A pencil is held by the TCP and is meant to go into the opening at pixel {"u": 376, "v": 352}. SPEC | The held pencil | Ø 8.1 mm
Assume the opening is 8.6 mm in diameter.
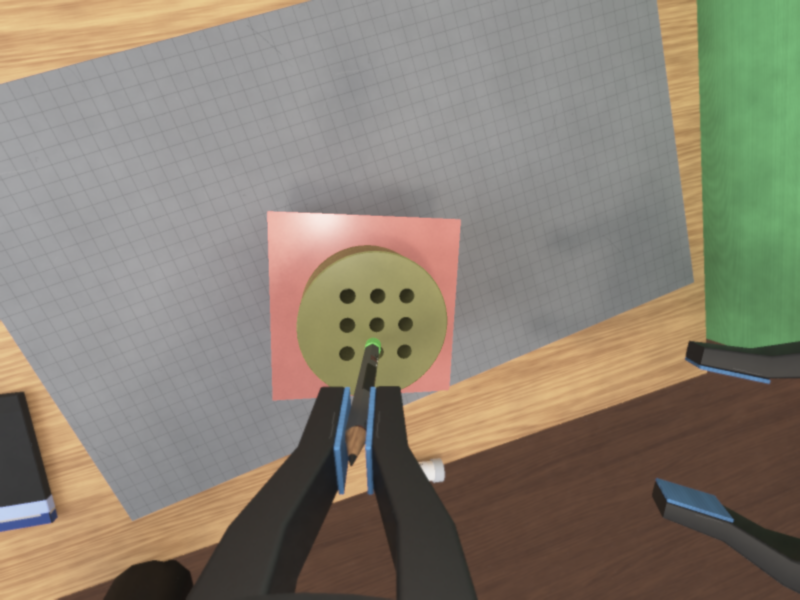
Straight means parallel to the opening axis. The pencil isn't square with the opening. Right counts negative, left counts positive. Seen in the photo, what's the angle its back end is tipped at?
10°
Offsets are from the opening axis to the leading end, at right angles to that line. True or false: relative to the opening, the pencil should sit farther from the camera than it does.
True
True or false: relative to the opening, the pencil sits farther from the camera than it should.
False
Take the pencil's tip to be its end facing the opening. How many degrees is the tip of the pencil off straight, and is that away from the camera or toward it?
4°, away from the camera
